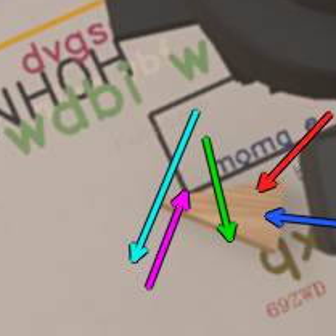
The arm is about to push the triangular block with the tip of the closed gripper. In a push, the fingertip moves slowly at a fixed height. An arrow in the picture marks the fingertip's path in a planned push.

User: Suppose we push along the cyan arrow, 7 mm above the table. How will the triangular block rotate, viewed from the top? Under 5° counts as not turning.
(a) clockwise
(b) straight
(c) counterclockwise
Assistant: c

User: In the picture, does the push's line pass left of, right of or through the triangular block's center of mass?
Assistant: Left of it

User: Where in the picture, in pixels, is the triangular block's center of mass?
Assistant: [238, 212]

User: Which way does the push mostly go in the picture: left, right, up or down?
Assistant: down

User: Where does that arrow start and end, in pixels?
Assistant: From [196, 112] to [134, 259]
